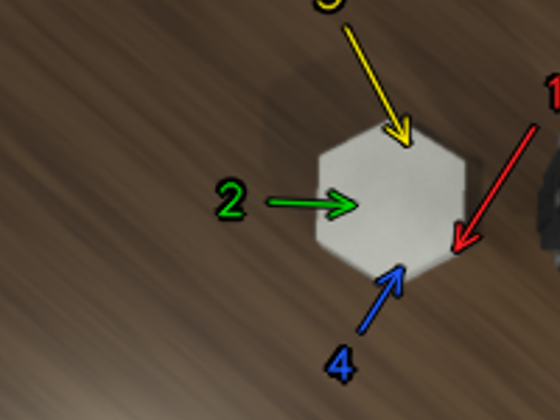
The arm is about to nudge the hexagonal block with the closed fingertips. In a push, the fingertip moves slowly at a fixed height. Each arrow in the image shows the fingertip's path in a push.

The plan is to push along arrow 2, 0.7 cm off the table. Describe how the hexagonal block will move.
It slides along with almost no turn.
